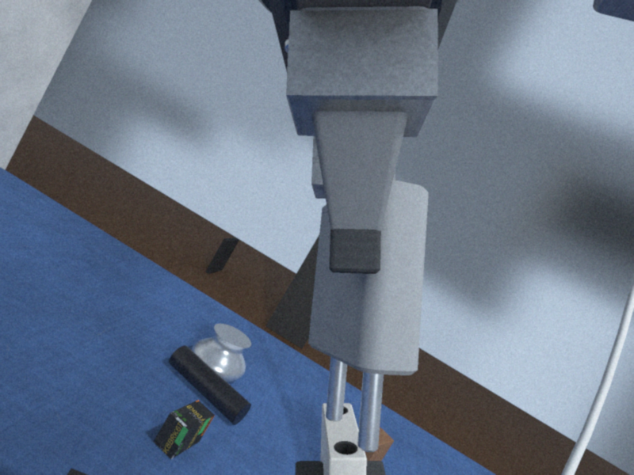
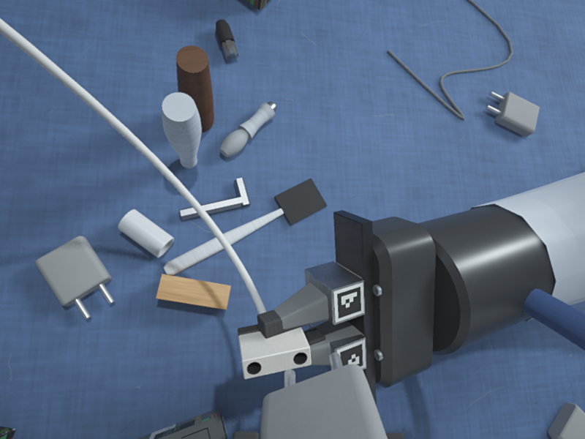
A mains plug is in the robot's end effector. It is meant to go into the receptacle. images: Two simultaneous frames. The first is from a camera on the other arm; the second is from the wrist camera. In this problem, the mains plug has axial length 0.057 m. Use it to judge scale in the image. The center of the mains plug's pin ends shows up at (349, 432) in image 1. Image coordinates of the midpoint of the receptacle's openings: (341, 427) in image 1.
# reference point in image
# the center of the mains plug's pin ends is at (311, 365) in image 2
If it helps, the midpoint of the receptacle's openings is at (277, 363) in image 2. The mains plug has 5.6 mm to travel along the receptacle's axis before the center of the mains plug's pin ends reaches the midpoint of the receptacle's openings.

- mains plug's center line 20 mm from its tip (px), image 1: (356, 345)
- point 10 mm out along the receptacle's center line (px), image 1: (342, 390)
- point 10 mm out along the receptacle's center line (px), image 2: (282, 380)
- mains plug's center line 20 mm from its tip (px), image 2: (316, 399)
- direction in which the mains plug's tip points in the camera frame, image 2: [-0.02, -0.20, 0.98]
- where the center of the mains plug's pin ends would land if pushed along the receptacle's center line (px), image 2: (308, 356)
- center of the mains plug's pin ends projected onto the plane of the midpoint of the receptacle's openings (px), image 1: (348, 456)

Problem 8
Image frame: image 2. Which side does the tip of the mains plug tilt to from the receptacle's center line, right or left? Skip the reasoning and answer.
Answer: right

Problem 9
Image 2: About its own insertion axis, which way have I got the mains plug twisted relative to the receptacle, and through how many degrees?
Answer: Counterclockwise, through 17 degrees.

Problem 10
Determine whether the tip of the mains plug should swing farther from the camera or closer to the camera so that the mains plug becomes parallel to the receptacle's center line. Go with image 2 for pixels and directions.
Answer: closer

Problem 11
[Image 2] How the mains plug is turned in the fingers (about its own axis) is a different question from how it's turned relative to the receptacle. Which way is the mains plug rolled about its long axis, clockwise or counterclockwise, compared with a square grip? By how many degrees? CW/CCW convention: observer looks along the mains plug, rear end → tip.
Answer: 24° counterclockwise

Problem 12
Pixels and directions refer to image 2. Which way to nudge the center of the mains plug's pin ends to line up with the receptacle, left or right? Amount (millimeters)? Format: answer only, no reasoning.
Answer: 12.7 mm left

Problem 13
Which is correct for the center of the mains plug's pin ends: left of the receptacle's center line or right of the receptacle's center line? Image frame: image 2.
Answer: right

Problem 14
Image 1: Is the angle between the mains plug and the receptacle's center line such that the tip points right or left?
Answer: left
